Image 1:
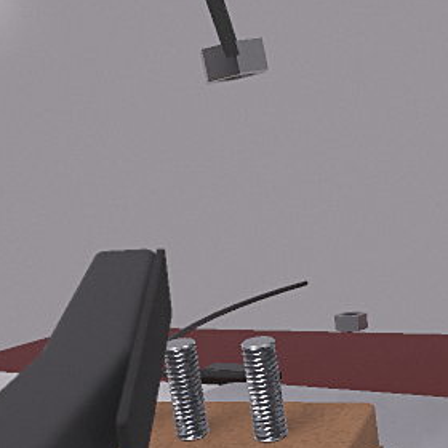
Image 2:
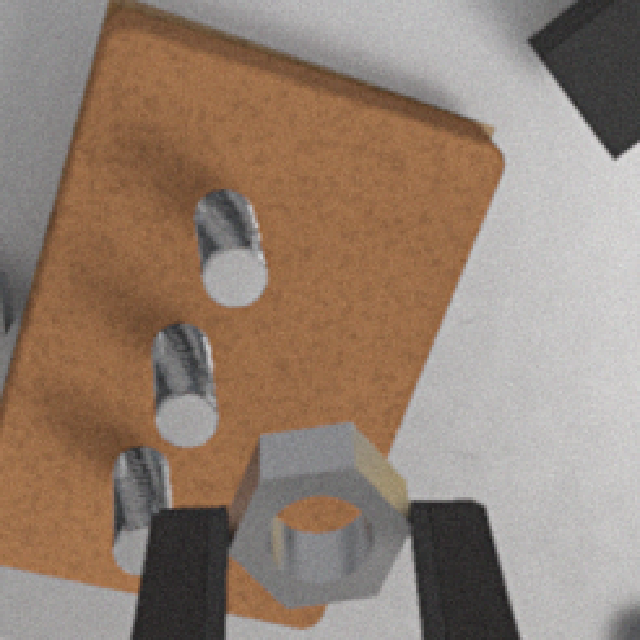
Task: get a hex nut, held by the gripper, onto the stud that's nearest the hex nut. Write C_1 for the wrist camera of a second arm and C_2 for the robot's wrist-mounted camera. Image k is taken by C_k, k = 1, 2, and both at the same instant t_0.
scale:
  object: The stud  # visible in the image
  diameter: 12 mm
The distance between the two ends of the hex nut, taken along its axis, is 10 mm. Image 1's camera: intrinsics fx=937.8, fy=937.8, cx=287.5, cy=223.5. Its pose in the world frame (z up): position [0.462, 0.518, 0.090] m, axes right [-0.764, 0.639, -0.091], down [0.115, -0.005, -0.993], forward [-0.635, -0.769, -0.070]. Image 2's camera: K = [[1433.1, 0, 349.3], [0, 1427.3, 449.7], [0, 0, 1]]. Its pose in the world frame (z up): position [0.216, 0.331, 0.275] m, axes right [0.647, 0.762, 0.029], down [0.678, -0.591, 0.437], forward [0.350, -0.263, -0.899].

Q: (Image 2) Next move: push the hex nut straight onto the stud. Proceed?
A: No. Swing the hex nut's tail end 5.9 degrees to the right and 3.3 degrees toward the viewer, pivoting on its leading end. Shift the hex nut 5.1 mm to the left and 5.0 mm away from the viewer. Then push it straight on.
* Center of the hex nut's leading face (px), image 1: [237, 77]
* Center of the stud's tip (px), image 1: [257, 341]
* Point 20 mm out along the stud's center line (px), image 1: [249, 284]
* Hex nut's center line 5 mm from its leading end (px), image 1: [234, 61]
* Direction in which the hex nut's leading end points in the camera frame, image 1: [0.20, 0.98, 0.09]
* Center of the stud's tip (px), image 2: [235, 278]
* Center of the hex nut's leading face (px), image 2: [317, 492]
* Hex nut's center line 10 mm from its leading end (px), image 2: [320, 539]
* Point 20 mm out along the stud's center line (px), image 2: [243, 321]
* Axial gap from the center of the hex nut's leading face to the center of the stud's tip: 88.9 mm
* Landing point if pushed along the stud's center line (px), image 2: [257, 247]
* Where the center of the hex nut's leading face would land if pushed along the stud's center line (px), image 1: [274, 343]

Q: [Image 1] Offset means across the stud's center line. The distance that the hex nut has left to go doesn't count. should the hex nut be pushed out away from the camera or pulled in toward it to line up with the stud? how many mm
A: pushed out away from the camera, 4.6 mm

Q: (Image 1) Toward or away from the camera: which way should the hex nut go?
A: Away from the camera

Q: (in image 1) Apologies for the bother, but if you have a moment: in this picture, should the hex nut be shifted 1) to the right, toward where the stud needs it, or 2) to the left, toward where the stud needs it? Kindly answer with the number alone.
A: 2
